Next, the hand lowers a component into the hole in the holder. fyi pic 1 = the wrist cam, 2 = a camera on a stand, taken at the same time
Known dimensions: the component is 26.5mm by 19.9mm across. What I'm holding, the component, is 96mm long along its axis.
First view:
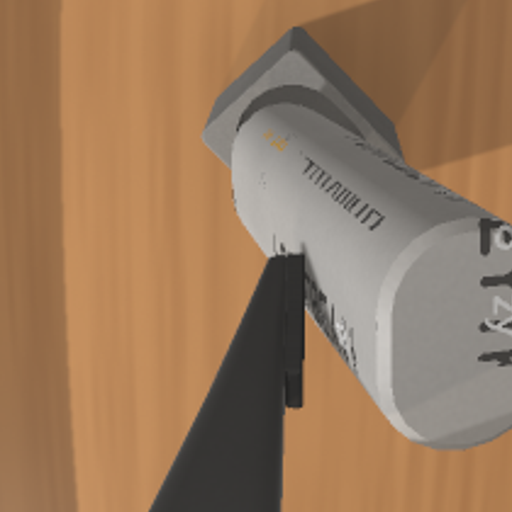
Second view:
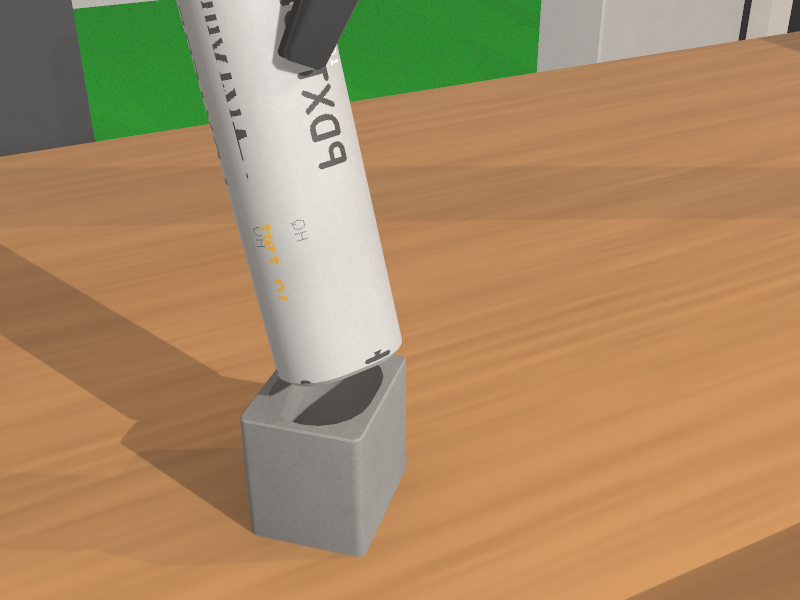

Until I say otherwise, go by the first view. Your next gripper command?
Swing the component's rear end 12.9° to the left and 6.4° away from the viewer, pivoting on its tip. Roll it 43.1° anticlockwise, as seen from its rear end. Shift the component 3.6 mm to the right and 2.1 mm toward the viewer. Then push it straight in.
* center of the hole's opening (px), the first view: (303, 151)
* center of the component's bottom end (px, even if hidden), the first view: (283, 172)
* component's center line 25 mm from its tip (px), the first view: (314, 200)
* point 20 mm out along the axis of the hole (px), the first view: (302, 182)
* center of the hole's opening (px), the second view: (326, 385)
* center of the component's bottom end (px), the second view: (341, 360)
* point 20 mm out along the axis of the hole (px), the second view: (322, 302)
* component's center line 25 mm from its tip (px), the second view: (313, 245)
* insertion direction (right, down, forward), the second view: [0.01, 0.88, 0.48]
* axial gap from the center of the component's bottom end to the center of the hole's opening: 7.7 mm
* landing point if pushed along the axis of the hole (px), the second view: (342, 392)
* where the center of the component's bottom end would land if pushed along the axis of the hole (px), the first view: (284, 160)

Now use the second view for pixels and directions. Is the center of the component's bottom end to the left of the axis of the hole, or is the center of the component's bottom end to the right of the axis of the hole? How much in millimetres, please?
3.3 mm right

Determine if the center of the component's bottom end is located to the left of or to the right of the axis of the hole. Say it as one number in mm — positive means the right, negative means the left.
3.3
